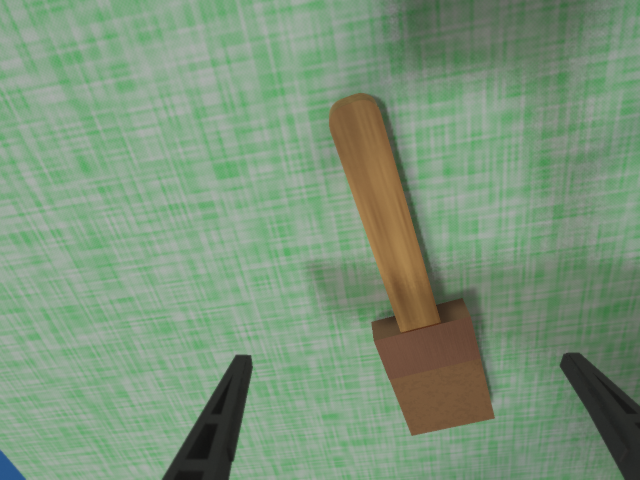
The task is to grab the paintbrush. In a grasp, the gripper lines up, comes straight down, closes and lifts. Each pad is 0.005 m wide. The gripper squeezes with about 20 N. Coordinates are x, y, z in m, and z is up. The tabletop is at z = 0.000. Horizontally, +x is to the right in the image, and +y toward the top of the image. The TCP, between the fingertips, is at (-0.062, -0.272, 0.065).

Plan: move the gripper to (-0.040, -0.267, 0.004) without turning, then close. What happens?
It's held firmly, and lifts cleanly.

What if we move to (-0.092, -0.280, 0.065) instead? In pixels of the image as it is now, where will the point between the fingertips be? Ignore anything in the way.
(305, 377)

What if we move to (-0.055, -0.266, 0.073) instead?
(436, 367)

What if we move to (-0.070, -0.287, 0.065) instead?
(375, 393)

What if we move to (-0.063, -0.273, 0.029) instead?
(388, 288)

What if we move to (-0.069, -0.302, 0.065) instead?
(376, 424)

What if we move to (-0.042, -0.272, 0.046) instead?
(456, 318)

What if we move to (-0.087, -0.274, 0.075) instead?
(319, 390)
